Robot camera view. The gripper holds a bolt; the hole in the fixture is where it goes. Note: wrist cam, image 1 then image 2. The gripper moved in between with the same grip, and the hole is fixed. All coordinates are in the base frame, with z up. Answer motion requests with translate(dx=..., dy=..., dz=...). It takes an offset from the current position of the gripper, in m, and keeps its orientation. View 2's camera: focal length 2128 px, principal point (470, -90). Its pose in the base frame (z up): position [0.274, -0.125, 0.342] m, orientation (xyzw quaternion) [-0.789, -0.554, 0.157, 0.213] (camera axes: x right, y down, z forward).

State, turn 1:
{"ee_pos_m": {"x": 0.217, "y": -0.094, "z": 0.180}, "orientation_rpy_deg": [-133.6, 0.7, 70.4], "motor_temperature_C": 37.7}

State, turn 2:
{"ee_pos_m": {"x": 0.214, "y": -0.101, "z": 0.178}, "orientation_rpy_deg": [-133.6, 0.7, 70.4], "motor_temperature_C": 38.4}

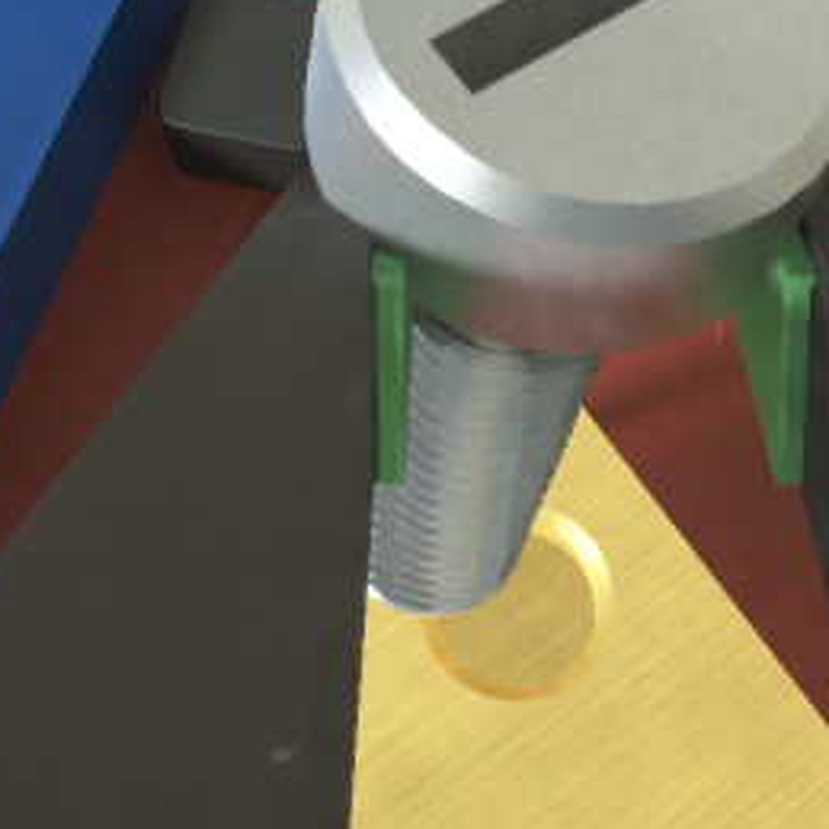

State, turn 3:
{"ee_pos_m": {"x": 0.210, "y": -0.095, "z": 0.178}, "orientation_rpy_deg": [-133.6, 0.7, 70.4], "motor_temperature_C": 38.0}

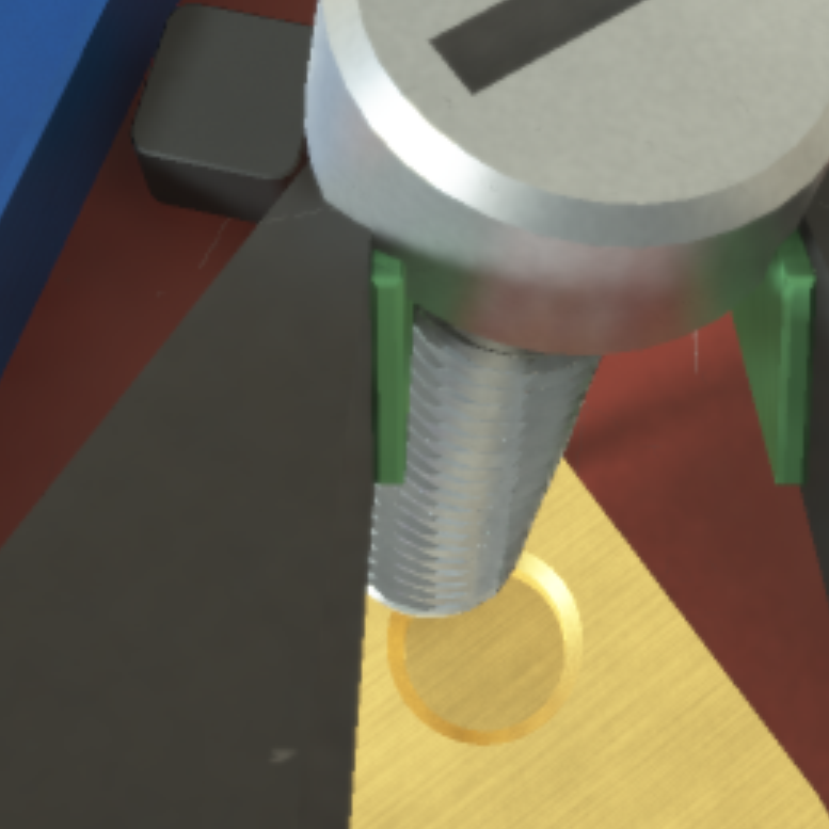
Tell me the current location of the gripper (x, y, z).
{"x": 0.210, "y": -0.095, "z": 0.178}
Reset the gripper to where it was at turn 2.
translate(dx=0.004, dy=-0.006, dz=0.000)
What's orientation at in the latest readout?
[-133.6, 0.7, 70.4]
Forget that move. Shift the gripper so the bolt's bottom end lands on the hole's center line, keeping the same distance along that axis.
translate(dx=0.002, dy=0.005, dz=0.000)
